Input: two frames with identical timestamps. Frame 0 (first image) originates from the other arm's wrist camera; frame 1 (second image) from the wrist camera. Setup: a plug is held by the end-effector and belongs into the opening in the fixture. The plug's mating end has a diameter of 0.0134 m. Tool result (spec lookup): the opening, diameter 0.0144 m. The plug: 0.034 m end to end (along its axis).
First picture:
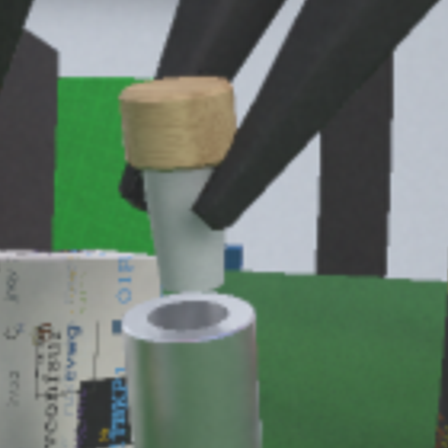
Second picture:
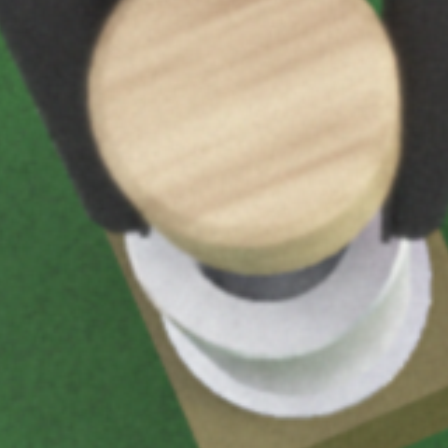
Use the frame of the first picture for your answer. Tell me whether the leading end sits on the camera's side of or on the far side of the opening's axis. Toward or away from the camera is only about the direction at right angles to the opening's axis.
camera's side

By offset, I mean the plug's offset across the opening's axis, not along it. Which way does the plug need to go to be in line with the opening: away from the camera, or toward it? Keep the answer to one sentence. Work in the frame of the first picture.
It needs to go away from the camera.
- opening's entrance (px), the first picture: x=187, y=315
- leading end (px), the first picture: x=192, y=282
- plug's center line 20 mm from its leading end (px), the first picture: x=183, y=167
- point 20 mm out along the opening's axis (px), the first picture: x=179, y=203
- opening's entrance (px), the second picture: x=266, y=216
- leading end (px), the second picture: x=284, y=201
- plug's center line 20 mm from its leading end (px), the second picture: x=262, y=142
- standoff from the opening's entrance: 6 mm
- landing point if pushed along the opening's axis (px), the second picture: x=289, y=217
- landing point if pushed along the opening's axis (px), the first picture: x=195, y=317
